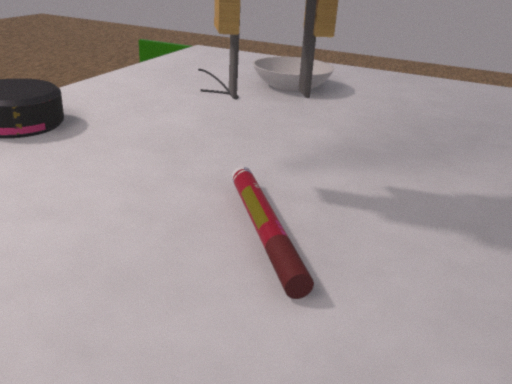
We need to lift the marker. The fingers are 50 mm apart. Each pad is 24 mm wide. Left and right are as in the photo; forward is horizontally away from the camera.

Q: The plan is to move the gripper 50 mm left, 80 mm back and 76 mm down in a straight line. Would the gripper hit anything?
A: Yes
